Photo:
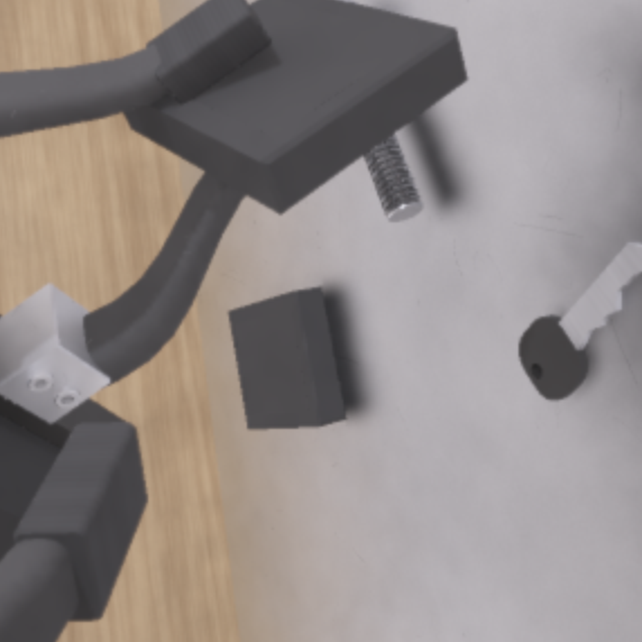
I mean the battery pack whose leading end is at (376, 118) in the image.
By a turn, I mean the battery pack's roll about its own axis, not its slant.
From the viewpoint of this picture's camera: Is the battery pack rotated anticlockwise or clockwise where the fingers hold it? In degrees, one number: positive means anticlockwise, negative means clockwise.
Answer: -17
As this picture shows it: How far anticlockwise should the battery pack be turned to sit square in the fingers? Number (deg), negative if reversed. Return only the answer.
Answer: 17
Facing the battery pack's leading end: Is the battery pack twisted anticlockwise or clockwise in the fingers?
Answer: Clockwise
